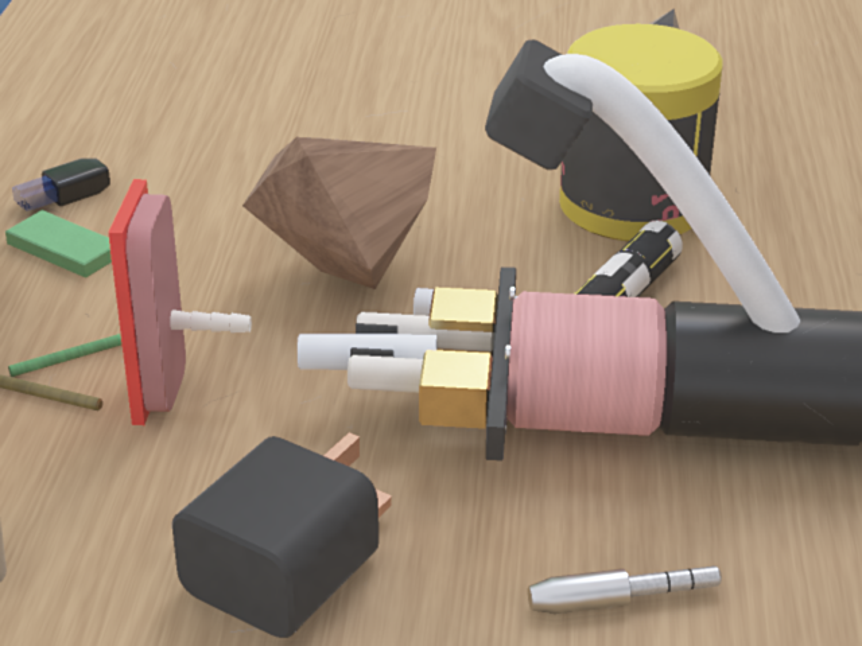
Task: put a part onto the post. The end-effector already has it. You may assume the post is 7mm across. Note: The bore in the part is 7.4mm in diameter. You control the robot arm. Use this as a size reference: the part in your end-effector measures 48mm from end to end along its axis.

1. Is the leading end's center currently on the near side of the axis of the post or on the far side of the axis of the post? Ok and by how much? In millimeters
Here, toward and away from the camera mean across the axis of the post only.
Can't tell exactly from this view: probably between 11 mm to the near side and 1 mm to the far side. A closer look or another angle would help.
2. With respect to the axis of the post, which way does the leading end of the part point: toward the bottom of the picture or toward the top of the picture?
Down
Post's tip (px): (250, 323)
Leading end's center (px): (299, 351)
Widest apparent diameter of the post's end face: 16 px
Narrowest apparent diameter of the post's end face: 3 px
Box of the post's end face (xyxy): [248, 316, 251, 331]
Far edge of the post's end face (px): (251, 324)
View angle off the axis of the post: 80°
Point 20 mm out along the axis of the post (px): (307, 326)
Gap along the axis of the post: 18 mm
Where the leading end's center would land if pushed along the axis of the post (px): (247, 349)
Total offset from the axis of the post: 9 mm
